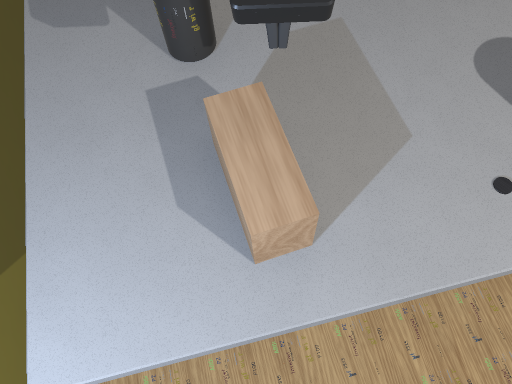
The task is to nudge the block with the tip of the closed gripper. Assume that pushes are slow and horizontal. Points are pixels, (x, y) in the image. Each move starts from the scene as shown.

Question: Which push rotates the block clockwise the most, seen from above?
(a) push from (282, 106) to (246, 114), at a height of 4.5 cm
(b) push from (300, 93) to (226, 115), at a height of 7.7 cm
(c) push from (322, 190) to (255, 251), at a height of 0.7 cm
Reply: (c)
